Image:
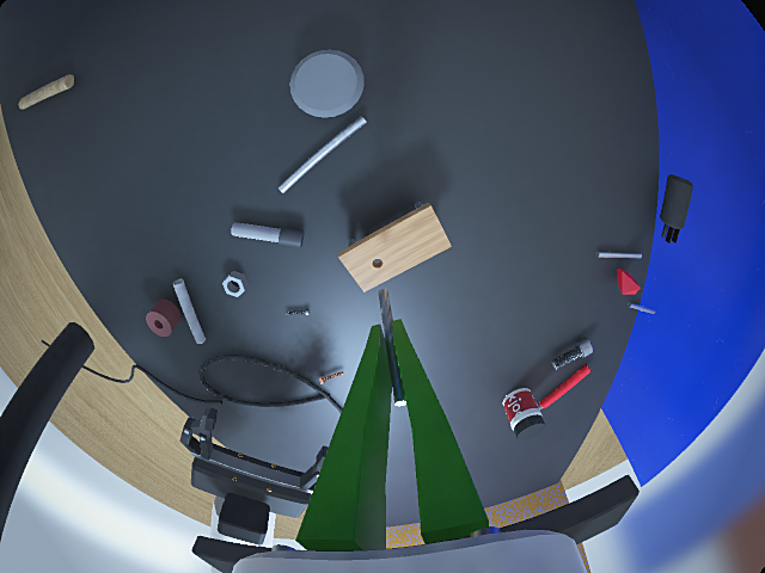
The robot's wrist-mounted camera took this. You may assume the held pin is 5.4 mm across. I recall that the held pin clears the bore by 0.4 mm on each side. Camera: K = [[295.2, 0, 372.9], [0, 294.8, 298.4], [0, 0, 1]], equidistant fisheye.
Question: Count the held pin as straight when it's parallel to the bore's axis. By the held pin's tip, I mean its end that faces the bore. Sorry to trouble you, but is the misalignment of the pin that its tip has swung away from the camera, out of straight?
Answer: No

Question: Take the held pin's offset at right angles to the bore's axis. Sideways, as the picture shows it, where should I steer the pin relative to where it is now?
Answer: Further left

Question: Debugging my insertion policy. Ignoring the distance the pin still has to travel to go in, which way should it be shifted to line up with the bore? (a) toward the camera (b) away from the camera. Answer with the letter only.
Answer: a

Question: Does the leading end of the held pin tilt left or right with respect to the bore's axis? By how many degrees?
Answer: 2° left

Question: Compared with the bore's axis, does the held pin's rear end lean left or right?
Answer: Right

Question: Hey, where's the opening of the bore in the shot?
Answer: x=377, y=263

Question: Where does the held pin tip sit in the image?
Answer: x=383, y=292

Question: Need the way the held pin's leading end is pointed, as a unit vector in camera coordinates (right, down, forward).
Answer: [-0.09, -0.71, 0.70]

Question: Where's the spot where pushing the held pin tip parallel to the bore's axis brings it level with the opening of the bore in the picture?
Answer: x=380, y=275

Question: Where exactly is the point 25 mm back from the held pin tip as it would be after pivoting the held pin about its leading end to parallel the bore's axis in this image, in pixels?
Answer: x=386, y=320

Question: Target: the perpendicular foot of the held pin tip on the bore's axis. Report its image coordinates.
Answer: x=379, y=280
